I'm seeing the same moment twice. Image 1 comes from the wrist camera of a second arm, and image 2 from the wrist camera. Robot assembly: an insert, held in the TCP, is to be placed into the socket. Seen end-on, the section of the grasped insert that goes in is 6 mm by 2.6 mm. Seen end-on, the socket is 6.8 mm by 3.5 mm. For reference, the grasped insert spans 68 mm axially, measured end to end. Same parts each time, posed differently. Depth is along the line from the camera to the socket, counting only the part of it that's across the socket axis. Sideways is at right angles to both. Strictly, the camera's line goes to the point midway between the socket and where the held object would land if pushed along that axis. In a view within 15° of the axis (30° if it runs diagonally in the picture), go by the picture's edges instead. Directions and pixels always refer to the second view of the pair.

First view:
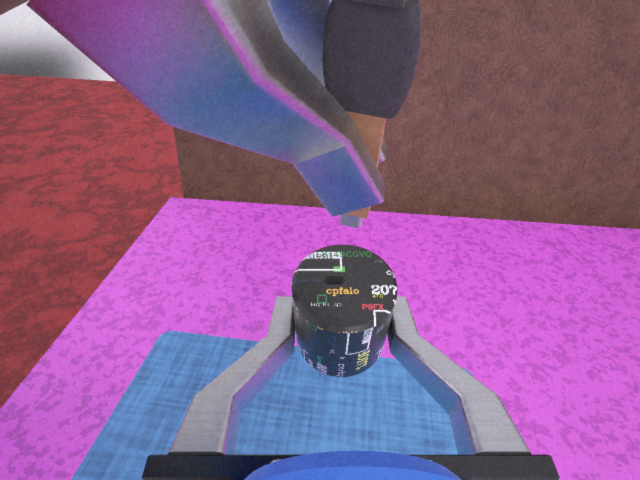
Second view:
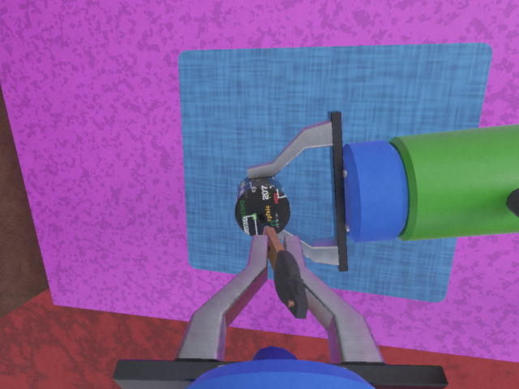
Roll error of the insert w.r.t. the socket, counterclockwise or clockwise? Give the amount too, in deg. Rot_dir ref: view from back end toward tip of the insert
Clockwise, 16°
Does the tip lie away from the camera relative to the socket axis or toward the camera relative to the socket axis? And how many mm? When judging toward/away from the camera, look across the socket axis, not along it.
Toward, 3.4 mm
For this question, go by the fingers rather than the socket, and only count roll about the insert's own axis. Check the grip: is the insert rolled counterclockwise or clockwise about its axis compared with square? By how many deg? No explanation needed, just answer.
Clockwise, 8°

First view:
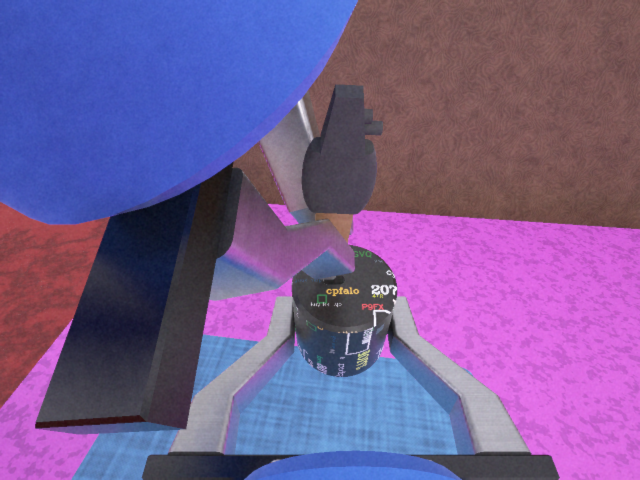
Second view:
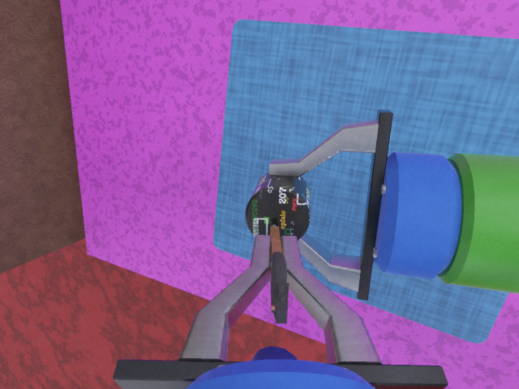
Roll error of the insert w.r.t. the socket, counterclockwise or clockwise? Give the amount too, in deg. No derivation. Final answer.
Clockwise, 1°
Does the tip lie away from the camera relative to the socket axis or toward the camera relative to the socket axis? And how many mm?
Away, 2.5 mm
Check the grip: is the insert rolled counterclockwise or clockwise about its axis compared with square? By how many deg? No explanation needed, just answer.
0°

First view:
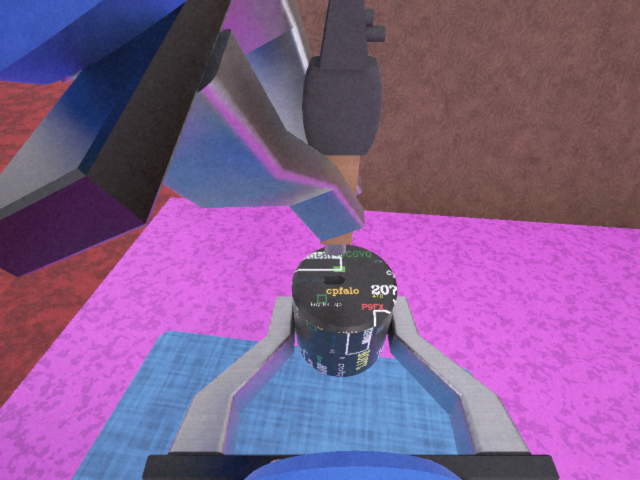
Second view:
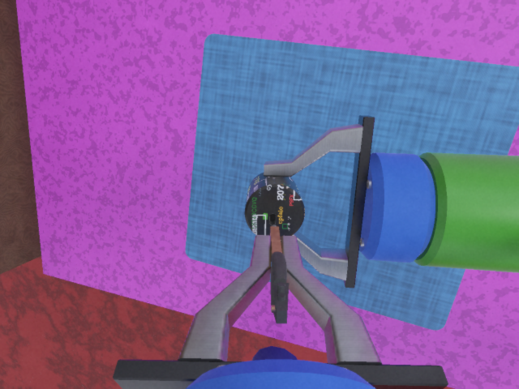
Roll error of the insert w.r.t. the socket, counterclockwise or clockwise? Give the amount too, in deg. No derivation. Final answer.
0°
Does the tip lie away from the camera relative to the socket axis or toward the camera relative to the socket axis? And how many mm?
Away, 0.1 mm
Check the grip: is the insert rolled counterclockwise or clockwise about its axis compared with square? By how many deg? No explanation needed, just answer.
0°

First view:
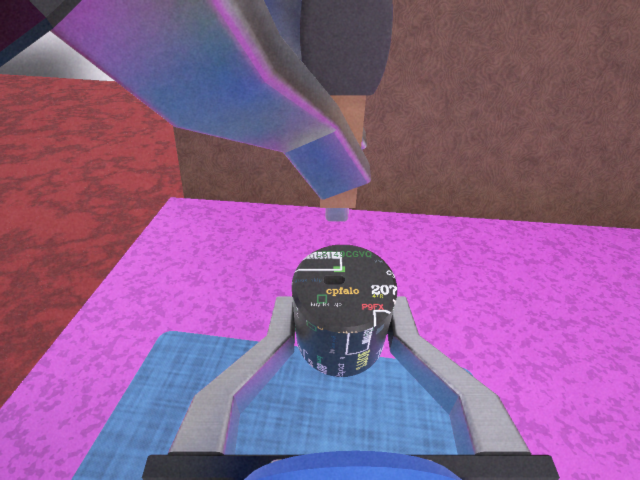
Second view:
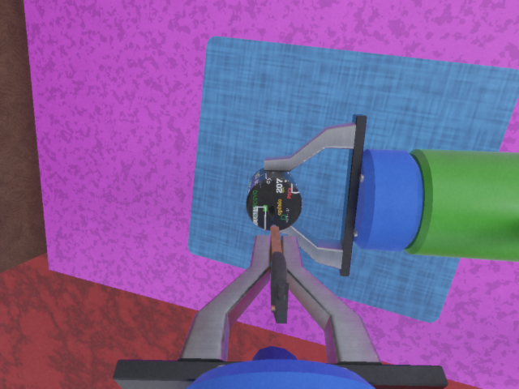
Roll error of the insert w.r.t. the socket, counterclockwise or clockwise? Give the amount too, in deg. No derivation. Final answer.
0°
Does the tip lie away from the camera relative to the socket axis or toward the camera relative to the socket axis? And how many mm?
0.0 mm
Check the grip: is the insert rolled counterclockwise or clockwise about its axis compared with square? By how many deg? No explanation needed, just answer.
0°

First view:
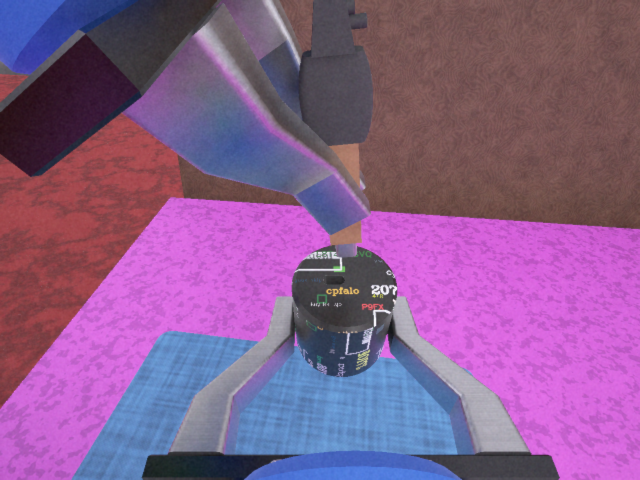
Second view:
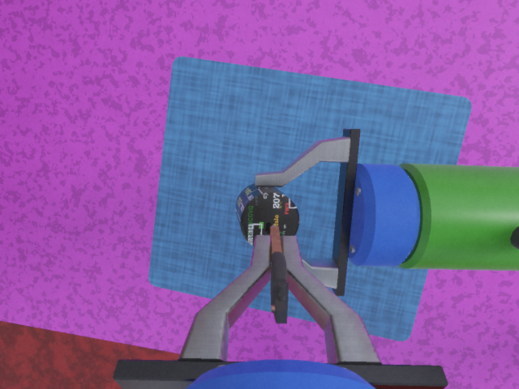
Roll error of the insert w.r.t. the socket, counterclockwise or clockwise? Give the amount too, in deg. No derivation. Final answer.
Counterclockwise, 1°
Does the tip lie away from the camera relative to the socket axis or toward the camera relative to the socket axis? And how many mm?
Toward, 2.7 mm
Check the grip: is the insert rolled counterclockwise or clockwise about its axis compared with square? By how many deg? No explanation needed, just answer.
0°
